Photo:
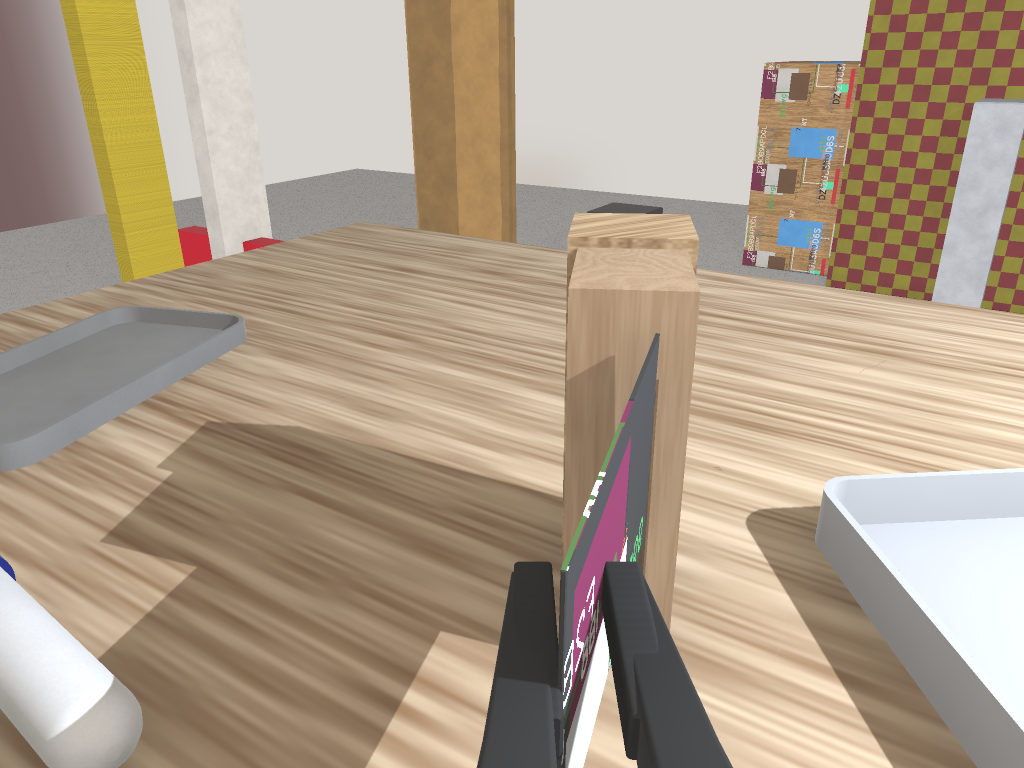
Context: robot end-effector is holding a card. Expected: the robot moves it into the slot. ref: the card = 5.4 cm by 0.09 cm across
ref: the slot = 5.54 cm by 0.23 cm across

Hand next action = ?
Tilt the card's rear end 10° right, pivoting on its tip. Move the card 1.7 mm left and 13.1 mm away from the camera. Then push it straight in.

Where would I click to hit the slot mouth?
(644, 486)

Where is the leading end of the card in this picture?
(649, 441)

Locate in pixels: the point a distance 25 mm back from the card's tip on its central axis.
(631, 497)

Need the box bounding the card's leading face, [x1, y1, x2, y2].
[640, 338, 659, 533]

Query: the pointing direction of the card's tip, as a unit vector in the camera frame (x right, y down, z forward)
[0.30, -0.39, 0.87]

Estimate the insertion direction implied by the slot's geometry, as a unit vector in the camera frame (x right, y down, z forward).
[0.13, -0.40, 0.91]

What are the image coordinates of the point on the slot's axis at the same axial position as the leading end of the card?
(644, 490)

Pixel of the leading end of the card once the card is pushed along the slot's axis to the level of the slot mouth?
(649, 438)
